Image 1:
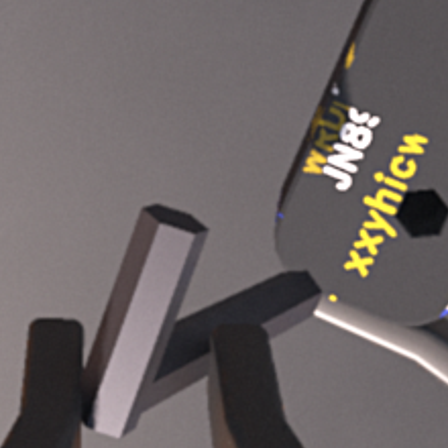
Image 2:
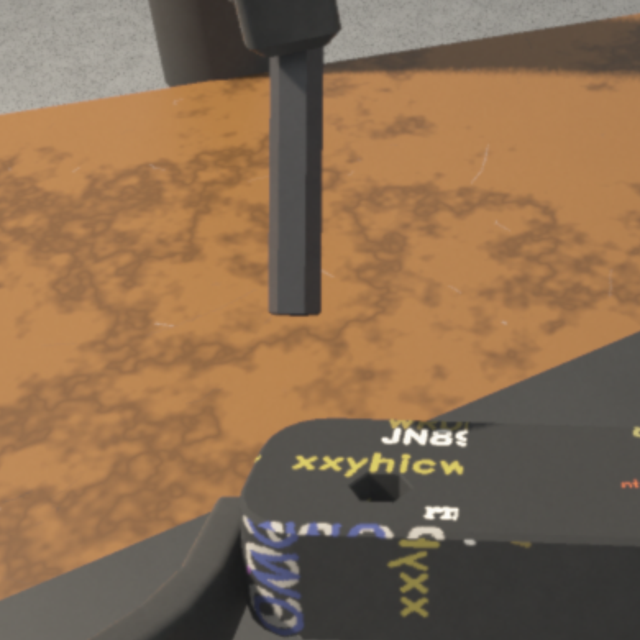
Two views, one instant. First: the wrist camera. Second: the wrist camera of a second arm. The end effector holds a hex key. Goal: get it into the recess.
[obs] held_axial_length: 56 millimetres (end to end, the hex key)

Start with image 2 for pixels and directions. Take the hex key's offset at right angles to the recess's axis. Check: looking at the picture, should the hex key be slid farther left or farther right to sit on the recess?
Farther right
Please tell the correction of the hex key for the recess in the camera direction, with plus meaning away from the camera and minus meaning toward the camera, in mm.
-15.1 mm
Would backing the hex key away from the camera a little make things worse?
Yes
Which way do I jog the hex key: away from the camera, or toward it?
toward
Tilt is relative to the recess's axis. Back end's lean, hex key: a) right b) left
a
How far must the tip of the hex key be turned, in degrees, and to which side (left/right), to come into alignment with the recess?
3 degrees, right
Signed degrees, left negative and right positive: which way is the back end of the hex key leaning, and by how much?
+3°
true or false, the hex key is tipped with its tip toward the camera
true
